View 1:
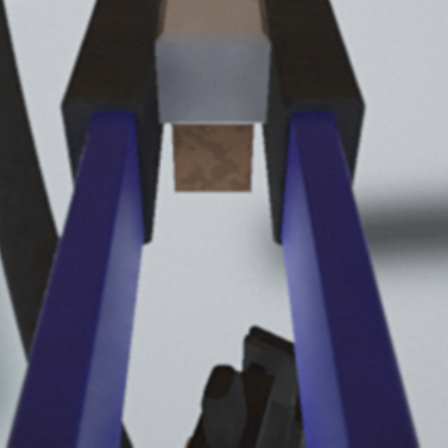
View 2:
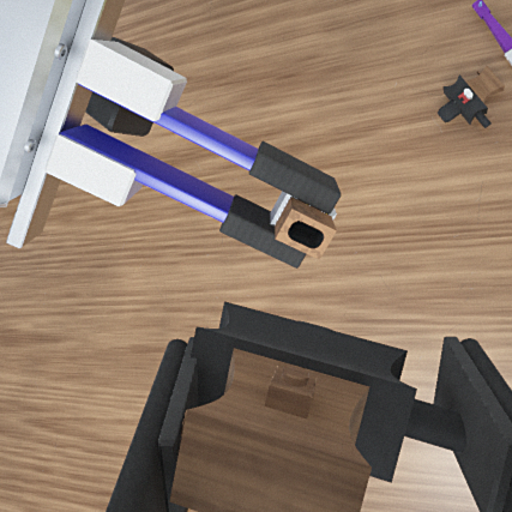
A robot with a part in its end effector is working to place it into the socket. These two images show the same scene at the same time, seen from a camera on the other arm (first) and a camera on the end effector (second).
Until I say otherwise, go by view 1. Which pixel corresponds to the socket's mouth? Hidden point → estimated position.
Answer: (212, 154)
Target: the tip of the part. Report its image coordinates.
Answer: (219, 380)
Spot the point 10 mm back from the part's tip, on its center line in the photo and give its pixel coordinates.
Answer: (225, 415)
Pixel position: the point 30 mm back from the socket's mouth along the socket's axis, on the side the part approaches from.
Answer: (212, 265)
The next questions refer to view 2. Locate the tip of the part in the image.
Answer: (312, 337)
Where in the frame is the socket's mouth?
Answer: (305, 235)
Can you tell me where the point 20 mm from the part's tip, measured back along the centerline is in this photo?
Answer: (299, 379)
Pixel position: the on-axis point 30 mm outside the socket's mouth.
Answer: (312, 274)
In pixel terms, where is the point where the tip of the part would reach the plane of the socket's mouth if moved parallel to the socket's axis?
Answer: (298, 226)
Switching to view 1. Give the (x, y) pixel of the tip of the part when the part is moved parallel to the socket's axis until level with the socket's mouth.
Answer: (221, 170)
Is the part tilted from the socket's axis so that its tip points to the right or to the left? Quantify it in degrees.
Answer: 8° left
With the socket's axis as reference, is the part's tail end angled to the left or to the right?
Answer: right
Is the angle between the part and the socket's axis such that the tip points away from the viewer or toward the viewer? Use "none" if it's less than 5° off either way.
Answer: away
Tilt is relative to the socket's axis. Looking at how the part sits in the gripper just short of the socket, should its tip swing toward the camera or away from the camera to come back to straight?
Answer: Its tip should swing 17° toward the camera.
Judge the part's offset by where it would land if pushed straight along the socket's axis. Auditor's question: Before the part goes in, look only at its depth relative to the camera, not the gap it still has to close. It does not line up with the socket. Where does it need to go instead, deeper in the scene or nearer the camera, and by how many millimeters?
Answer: Deeper in the scene, 3.9 mm
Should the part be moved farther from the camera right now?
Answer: Yes
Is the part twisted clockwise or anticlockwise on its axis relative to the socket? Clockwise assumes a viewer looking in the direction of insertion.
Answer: anticlockwise
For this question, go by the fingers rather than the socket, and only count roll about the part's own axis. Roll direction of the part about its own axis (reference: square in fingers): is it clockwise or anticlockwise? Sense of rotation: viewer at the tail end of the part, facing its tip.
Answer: clockwise
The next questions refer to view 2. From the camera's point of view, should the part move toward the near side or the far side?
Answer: Toward the far side.
